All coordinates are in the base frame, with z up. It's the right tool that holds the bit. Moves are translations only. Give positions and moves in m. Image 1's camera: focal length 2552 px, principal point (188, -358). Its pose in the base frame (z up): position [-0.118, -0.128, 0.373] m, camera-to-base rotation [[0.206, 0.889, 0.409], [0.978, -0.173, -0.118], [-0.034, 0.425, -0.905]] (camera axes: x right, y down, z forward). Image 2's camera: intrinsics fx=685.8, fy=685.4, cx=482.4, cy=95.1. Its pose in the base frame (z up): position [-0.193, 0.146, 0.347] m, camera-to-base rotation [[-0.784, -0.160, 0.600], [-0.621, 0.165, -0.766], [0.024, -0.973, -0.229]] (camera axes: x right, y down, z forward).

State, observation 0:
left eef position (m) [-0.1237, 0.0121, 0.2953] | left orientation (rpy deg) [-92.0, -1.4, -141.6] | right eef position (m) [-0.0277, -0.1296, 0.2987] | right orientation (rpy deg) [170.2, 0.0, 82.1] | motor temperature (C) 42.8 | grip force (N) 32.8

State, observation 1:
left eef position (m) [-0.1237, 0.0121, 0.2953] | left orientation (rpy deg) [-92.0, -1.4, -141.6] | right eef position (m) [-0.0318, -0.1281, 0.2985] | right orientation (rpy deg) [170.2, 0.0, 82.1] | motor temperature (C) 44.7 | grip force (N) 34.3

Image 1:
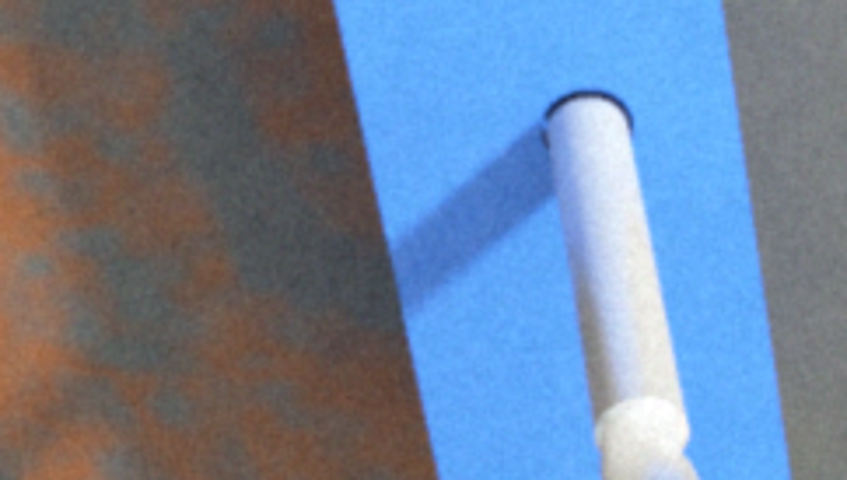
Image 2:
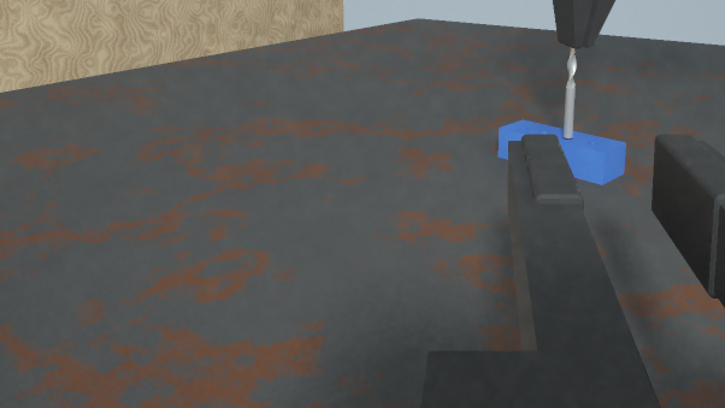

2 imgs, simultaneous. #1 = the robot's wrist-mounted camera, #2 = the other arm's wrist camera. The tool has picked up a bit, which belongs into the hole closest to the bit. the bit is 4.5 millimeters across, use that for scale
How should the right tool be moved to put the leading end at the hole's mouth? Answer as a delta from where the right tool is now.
[0.0002, 0.0000, -0.0001]
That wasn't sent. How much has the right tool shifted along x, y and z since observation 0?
[-0.0041, 0.0015, -0.0002]
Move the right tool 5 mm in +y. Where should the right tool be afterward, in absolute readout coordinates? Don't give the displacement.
[-0.0318, -0.1231, 0.2985]
